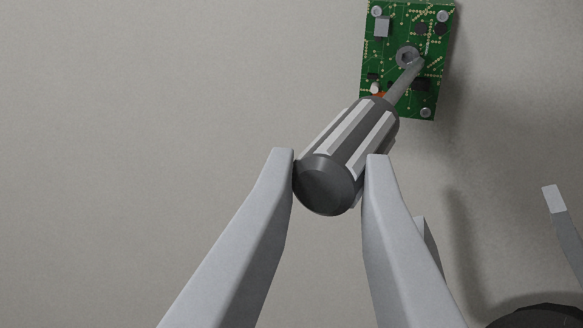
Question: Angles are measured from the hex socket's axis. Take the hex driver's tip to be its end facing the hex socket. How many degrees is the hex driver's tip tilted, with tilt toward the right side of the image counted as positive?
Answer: 11°
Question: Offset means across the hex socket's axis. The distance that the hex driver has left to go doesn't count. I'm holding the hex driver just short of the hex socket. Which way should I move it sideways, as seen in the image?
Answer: Left.
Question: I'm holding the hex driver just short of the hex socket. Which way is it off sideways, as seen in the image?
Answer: Right.
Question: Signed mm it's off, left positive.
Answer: -7 mm
